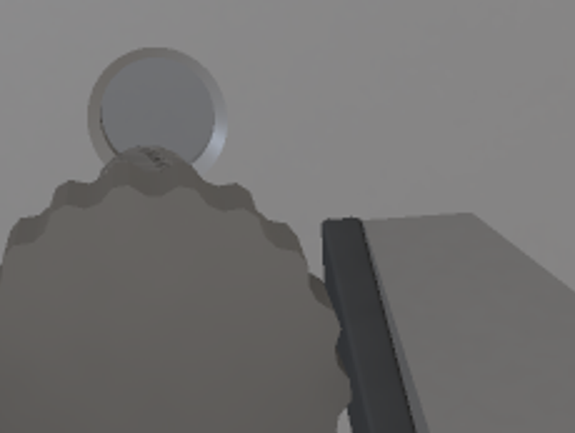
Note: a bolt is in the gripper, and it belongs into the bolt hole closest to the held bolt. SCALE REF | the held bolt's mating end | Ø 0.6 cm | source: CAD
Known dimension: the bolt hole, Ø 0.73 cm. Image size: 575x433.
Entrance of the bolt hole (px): (157, 118)
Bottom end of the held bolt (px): (147, 200)
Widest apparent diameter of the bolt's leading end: 111 px
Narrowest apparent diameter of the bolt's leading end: 106 px
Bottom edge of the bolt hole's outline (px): (157, 178)
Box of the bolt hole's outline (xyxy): [99, 59, 214, 177]
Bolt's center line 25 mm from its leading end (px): (153, 347)
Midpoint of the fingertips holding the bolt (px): (146, 274)
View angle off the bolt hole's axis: 12°

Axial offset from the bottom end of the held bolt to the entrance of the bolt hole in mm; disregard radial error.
Unclear when looking along the axis: about 5 to 18 mm. A side view would help.
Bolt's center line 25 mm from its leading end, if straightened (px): (137, 368)
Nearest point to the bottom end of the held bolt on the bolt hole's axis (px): (154, 180)
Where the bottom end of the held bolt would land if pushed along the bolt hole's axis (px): (151, 135)

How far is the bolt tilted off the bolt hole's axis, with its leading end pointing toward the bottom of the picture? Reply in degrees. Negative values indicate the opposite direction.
2

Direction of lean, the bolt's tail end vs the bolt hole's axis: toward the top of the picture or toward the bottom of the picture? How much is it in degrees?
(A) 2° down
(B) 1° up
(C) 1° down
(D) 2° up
D

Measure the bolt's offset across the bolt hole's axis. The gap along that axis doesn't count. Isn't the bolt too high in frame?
No

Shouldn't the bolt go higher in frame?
Yes

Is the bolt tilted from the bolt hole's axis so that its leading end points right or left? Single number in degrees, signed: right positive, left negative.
-1
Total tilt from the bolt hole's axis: 2°
